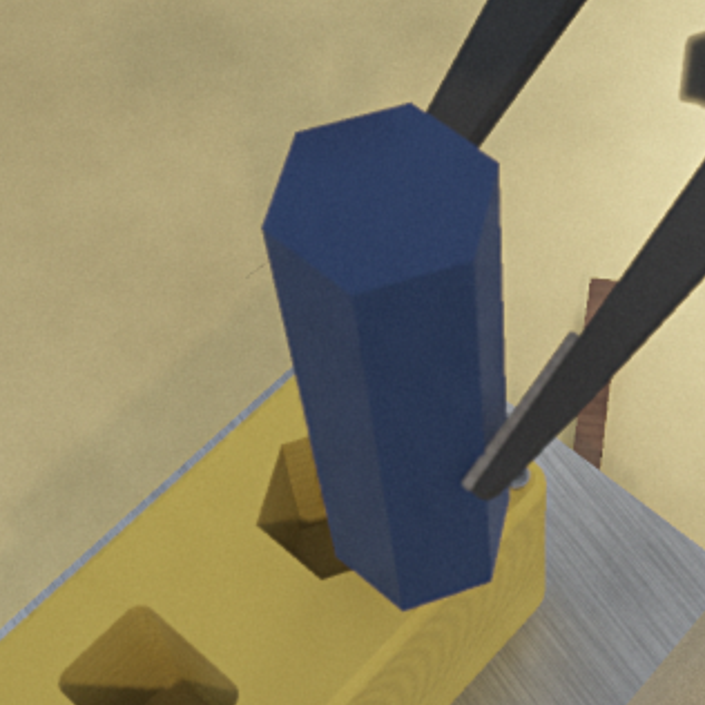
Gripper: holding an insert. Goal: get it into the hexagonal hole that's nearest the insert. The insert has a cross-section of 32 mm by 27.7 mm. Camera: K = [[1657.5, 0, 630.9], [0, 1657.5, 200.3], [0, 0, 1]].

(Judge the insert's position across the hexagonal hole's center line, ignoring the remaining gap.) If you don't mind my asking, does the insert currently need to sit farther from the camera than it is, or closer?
farther
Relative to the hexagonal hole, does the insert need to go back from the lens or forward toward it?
Back from the lens, 9.5 mm.
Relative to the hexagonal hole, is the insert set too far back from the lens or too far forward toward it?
Too far forward toward the lens, 9.5 mm.
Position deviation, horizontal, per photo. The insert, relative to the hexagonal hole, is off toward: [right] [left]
Right
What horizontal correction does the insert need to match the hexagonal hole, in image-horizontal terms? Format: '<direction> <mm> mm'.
left 12.8 mm
